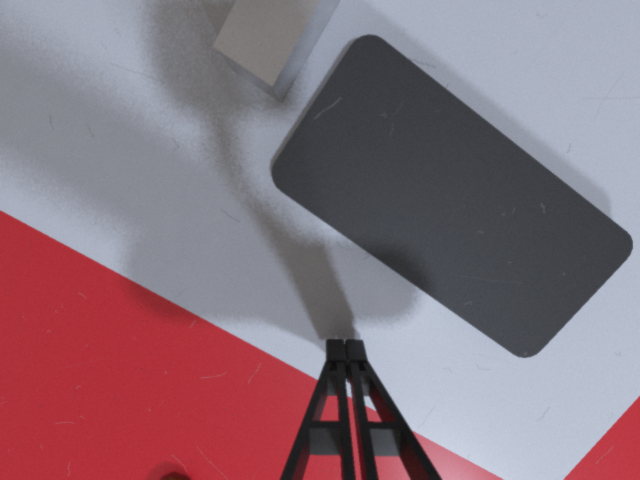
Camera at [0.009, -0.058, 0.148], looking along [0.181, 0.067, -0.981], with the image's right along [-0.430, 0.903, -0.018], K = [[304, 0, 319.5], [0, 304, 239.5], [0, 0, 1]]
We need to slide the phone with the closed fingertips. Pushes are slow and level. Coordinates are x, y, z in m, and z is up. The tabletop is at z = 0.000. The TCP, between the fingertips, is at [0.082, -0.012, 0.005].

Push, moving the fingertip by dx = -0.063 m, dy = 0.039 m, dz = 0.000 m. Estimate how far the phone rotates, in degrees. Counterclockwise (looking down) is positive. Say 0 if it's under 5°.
19

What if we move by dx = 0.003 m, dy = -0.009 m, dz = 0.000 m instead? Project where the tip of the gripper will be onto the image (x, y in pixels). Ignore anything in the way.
[326, 346]

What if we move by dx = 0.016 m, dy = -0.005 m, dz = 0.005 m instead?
[322, 378]
